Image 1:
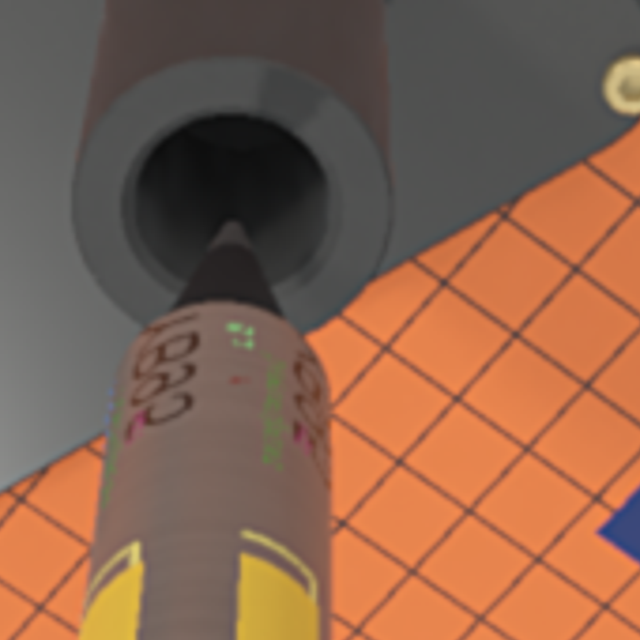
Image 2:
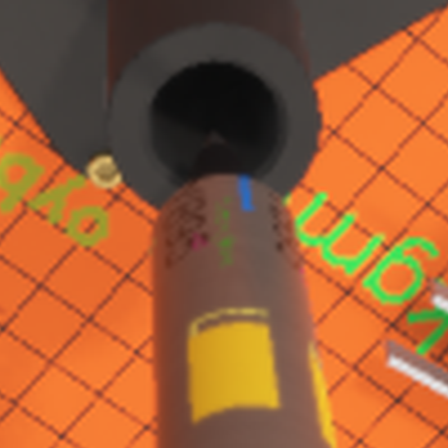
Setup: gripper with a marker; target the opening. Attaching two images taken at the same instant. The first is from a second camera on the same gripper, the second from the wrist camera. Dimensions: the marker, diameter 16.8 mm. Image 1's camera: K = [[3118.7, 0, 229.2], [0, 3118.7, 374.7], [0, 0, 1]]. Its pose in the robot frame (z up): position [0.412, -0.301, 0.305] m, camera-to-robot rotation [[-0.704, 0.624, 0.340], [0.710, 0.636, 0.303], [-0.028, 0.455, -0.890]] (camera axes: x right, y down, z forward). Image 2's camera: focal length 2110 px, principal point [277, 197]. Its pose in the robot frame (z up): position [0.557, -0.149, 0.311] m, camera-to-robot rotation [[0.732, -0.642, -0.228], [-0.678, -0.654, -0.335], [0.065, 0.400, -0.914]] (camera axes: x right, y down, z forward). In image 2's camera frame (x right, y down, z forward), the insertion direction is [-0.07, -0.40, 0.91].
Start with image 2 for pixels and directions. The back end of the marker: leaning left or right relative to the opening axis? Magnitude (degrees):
0°
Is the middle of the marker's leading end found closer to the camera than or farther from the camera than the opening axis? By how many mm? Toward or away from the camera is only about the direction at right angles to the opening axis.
0.1 mm closer
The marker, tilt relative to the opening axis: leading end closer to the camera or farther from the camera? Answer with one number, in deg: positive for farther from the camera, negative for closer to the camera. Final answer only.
0
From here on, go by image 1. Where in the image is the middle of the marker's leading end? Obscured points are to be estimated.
[232, 230]
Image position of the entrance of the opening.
[232, 209]
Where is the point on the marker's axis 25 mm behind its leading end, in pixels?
[224, 363]
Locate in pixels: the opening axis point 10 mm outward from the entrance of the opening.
[228, 258]
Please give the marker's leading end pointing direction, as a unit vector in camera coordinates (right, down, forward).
[0.03, -0.45, 0.89]
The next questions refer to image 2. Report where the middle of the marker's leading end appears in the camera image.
[214, 138]
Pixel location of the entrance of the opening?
[214, 127]
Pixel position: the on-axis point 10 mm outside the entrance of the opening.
[217, 156]
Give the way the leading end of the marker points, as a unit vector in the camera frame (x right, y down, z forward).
[-0.07, -0.40, 0.91]
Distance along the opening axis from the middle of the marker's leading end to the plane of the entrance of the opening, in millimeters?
4.2 mm
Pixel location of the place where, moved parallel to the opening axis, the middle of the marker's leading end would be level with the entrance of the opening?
[212, 126]
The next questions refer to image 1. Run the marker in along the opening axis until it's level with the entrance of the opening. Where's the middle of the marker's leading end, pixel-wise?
[234, 210]
